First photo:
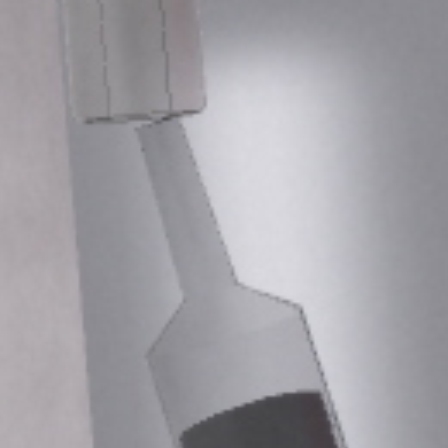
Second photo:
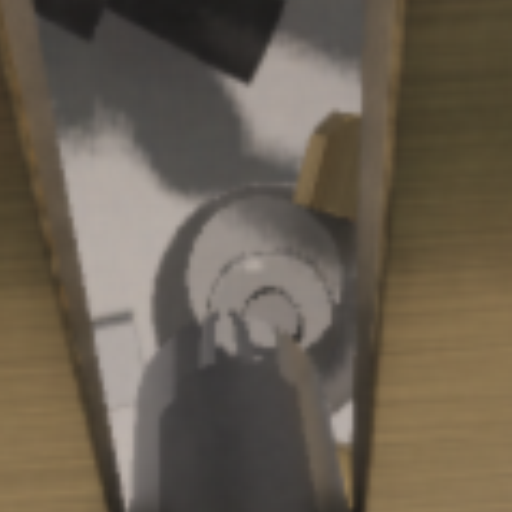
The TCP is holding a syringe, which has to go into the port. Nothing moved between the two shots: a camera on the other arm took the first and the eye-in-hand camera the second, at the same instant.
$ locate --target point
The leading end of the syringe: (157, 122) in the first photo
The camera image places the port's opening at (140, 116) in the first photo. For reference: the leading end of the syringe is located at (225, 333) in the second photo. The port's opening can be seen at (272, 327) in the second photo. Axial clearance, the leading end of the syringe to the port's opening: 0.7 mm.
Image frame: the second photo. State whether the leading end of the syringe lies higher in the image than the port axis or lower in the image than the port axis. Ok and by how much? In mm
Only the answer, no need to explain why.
Lower, 0.4 mm
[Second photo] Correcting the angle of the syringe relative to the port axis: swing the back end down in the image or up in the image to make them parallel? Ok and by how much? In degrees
Up, 14°
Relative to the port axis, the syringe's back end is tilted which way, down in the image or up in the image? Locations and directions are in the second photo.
Down
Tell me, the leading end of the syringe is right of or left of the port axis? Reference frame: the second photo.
Left
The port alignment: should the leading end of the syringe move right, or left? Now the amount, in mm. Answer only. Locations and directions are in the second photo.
Right, 3.5 mm
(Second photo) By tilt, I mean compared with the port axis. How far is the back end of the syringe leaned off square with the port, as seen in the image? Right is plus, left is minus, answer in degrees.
2°
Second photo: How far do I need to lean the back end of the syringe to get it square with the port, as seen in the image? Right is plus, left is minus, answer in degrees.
-2°
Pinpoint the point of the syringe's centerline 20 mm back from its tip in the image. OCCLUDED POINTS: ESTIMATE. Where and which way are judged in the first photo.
(236, 373)
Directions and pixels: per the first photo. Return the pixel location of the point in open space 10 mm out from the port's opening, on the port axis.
(150, 250)
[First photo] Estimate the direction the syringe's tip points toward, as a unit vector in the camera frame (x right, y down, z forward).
[-0.30, -0.95, 0.08]
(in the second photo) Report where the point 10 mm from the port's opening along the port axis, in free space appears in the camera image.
(273, 336)
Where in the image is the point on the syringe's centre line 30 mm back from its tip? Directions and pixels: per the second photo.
(237, 495)
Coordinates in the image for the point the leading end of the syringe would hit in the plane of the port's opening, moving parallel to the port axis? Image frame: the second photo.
(225, 332)
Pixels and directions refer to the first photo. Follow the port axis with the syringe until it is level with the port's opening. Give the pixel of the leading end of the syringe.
(156, 113)
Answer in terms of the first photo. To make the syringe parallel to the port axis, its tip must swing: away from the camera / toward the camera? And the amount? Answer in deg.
Toward, 6°
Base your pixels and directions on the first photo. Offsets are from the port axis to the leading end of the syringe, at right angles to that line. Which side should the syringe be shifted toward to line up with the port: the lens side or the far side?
the lens side
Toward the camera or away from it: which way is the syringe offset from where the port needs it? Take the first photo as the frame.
Away
